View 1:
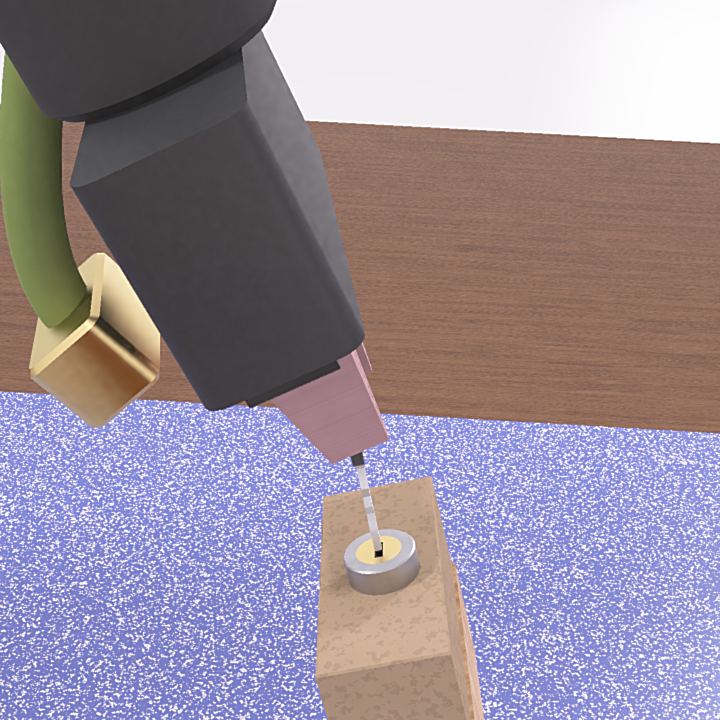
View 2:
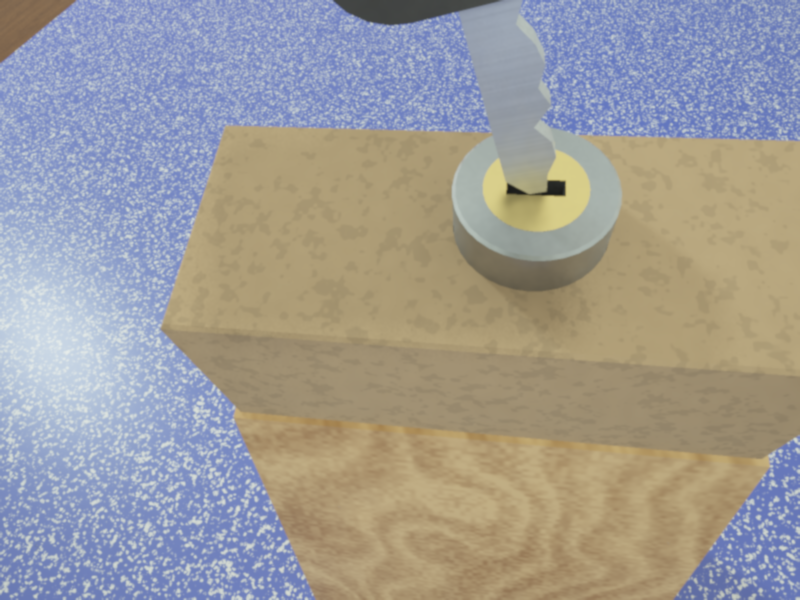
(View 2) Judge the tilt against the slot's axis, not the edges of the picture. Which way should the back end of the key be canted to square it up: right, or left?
It should be canted right.

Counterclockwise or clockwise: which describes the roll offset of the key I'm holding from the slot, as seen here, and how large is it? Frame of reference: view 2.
Counterclockwise, 5°.
